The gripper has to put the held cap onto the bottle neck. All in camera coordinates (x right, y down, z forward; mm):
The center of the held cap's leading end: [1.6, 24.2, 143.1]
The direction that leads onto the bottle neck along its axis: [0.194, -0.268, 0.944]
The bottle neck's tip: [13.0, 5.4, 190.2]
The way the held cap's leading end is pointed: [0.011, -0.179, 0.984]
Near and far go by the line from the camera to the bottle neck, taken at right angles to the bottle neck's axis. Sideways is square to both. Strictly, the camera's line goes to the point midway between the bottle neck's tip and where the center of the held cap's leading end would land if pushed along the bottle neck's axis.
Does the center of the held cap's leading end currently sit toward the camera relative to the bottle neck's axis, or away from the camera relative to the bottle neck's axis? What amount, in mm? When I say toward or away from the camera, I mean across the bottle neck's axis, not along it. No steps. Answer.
5.4 mm away
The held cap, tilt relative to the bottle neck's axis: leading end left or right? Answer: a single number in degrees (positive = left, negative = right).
8
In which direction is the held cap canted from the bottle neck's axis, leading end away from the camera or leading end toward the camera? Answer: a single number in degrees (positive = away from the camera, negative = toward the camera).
9
